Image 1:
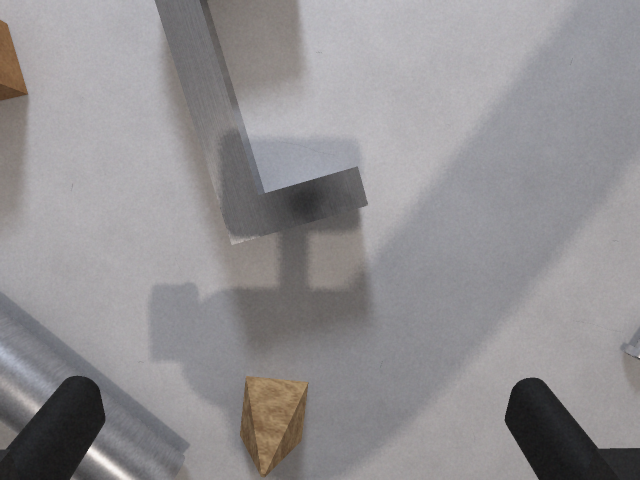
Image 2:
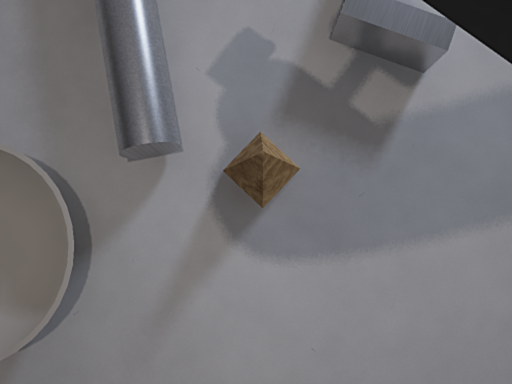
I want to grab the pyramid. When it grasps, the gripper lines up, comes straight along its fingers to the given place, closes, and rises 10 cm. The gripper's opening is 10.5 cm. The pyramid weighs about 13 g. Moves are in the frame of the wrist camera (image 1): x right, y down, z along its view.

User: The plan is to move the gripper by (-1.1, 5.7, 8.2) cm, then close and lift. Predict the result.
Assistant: It's held firmly, and lifts cleanly.

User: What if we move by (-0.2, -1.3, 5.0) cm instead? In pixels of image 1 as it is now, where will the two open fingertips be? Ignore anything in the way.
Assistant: (171, 312) and (440, 315)

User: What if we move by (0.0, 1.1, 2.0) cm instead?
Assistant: (141, 409) and (474, 409)
